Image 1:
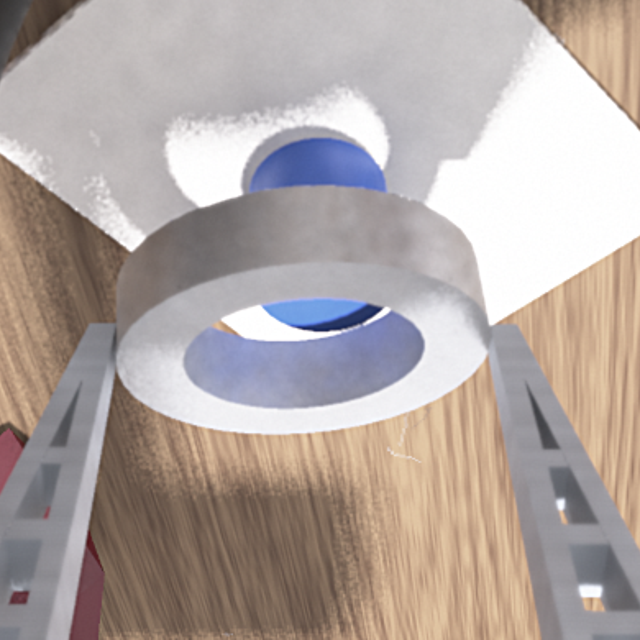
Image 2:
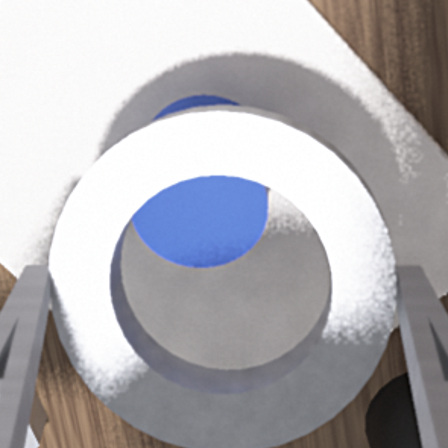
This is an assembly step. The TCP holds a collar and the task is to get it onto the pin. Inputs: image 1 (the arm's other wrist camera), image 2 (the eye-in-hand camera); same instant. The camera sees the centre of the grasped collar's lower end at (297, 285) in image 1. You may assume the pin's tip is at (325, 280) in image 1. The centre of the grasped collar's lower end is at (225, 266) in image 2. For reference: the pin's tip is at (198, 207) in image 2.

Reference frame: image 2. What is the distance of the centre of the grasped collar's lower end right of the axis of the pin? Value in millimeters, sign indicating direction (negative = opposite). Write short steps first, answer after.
Leading end at (225, 266), pin at (198, 207)
Gap along the axis ≈ 7.0 mm
Pushed straight on, it lands at (227, 242)
Its miss has a component of 31.6 px right
Scale that way ≈ 6.76 px/mm
Offset = 31.6 / 6.76 = 4.7 mm
So: 4.7
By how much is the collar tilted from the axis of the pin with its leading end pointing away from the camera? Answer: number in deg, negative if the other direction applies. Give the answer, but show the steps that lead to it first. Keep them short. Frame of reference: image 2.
If it were straight, the collar would be seen about 31° from end-on
It's seen about 14° from end-on
Its back end leans 31 - 14 = 17° closer to the camera, so its leading end points farther from the camera
So: 17
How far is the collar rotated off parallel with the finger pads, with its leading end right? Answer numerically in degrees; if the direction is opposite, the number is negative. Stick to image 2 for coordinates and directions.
5
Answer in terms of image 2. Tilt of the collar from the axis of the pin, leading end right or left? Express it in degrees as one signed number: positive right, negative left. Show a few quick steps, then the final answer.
Leading end at (225, 266)
10 mm back along its center line: (219, 284)
If it were straight, that would be at (222, 304)
The difference has a component of 4.9 px left
At about 7.41 px/mm, that's 4.9 / 7.41 = 0.7 mm
Its back end leans asin(0.7 / 10) = 4° that way, so its leading end points right
So: 4
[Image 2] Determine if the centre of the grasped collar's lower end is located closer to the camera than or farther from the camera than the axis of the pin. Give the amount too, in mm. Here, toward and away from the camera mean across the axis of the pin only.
farther, 5.3 mm
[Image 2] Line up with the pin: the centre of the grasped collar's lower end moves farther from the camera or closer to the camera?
closer
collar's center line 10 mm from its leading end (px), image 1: (303, 355)
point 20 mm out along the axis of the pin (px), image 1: (335, 390)
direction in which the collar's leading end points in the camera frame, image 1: [-0.06, -0.81, 0.59]
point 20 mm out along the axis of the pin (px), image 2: (189, 279)
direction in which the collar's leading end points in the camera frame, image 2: [0.12, -0.10, 0.99]
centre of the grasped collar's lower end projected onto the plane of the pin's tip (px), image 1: (294, 249)
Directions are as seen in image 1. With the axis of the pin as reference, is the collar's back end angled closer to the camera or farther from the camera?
farther
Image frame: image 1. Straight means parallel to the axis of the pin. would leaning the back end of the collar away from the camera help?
no
